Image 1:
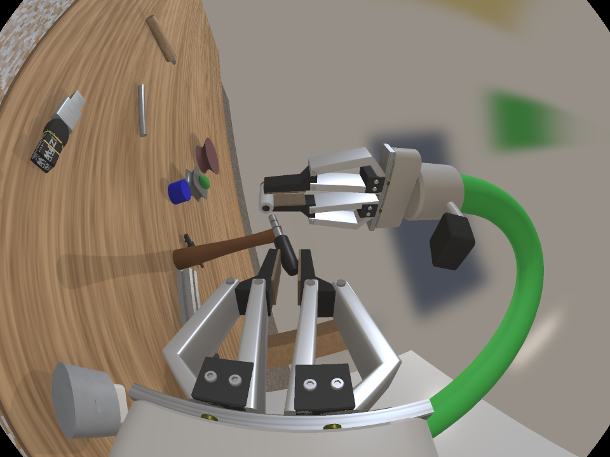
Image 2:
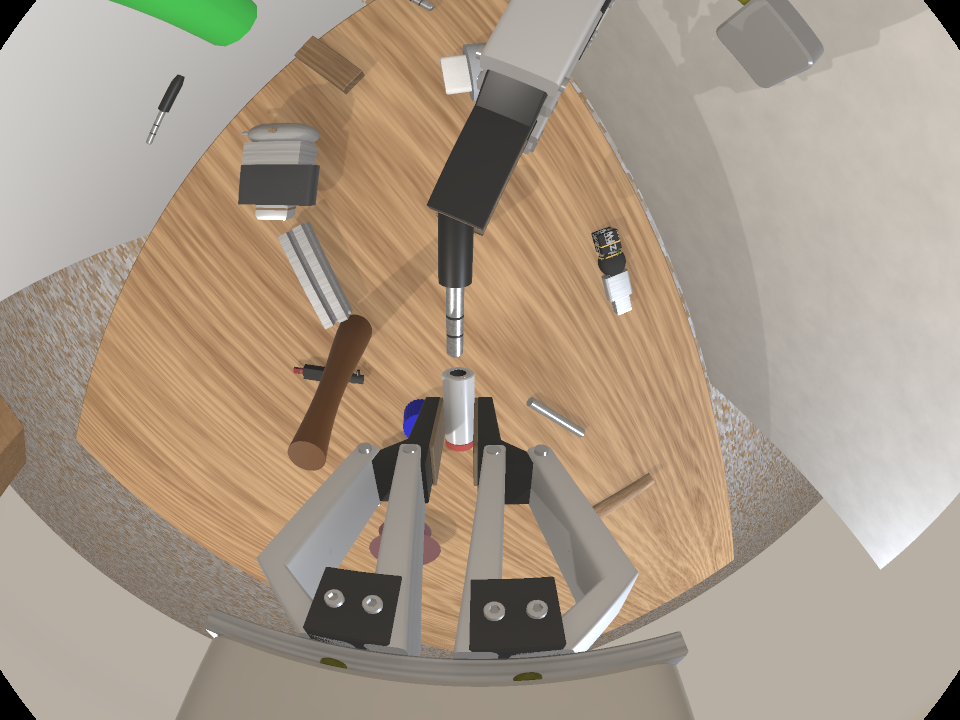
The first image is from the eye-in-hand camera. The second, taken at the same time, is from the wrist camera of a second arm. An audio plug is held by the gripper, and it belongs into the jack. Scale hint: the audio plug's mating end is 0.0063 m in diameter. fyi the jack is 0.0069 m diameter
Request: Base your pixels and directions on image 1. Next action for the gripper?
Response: Swing the audio plug's tail end 13° left and 4° farther from the camera, pivoting on its leading end. Move the audio plug 5.1 mm left. Then slide it straight in.
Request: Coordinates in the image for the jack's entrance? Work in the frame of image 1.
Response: (265,208)
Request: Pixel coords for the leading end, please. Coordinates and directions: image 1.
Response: (271,216)
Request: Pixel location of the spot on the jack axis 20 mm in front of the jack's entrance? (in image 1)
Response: (265,224)
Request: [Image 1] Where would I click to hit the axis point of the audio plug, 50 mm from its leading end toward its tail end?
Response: (288,260)
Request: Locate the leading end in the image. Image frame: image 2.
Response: (454,354)
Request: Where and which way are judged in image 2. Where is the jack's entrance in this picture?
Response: (458,373)
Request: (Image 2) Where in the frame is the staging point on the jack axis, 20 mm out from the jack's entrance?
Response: (457,325)
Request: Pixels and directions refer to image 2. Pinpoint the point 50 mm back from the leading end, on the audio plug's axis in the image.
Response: (455,224)
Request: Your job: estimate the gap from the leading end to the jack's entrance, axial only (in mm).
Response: 10.2 mm
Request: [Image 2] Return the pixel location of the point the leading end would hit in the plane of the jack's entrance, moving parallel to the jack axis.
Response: (455,378)
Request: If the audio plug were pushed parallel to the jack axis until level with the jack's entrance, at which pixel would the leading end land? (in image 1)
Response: (271,208)
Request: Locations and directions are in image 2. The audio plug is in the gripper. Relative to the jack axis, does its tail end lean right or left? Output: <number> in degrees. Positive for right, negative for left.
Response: +1
